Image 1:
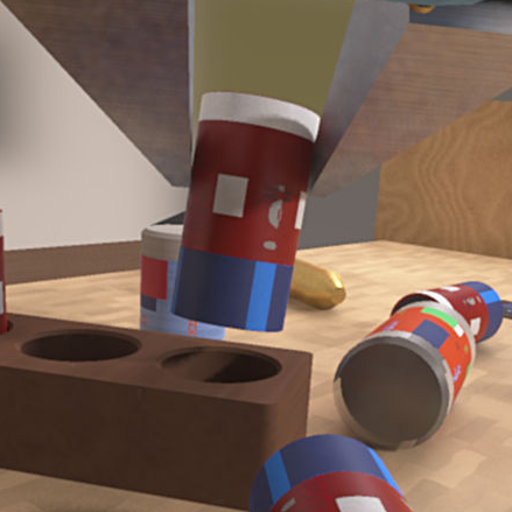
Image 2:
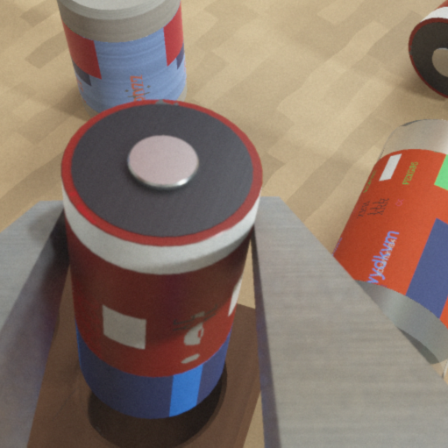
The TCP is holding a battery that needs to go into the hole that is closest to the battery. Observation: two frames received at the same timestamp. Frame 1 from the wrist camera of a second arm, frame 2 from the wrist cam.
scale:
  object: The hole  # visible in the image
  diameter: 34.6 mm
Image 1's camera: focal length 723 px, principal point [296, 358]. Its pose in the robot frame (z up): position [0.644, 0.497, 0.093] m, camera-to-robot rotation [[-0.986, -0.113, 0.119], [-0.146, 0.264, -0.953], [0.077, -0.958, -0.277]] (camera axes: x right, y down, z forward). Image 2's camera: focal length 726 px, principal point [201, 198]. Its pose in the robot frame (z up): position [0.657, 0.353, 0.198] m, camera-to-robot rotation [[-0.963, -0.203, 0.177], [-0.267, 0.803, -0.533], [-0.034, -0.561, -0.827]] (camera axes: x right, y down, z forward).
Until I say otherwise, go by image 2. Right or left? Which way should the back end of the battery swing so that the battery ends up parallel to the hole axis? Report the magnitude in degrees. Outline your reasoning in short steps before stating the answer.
Tip at [152, 350]
50 mm back along its center line: [160, 208]
If it were straight, that would be at [126, 235]
The difference has a component of 40.7 px right
At about 5.82 px/mm, that's 40.7 / 5.82 = 7.0 mm
Its back end leans asin(7.0 / 50) = 8° that way, so its tip points left
So: 8 deg left
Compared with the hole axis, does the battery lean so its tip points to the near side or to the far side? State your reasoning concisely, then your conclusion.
Tip at [152, 350]
50 mm back along its center line: [160, 208]
If it were straight, that would be at [126, 235]
The difference has a component of 20.9 px to the far side
At about 4.88 px/mm, that's 20.9 / 4.88 = 4.3 mm
Its back end leans asin(4.3 / 50) = 5° that way, so its tip points to the near side
So: Near side
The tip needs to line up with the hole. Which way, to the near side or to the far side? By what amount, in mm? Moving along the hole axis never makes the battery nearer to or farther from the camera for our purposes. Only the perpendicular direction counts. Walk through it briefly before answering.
Image 2: tip at [152, 350], hole at [149, 377]
Image 1: tip at [227, 321], hole at [219, 363]
Let g be the gap along the axis, d the offset away from image 2's camera, and s the offset to the right in image 2
s ≈ 2.1 mm
In image 2 it looks 5.6 mm out along the axis: 0.36 g + 0.93 d - 0.01 s = 5.6
In image 1 it looks 12.2 mm out along the axis: 0.96 g + 0.28 d + 0.09 s = 12.2
Solving: g = 12.1 mm, d = 1.4 mm
So: 1.4 mm to the near side
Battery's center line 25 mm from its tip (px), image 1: [240, 235]
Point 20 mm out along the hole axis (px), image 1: [222, 296]
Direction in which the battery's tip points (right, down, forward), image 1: [-0.17, 0.97, 0.14]
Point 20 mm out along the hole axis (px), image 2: [141, 344]
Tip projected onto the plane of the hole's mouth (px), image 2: [157, 369]
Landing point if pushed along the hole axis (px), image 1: [224, 361]
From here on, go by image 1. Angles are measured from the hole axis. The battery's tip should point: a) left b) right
b
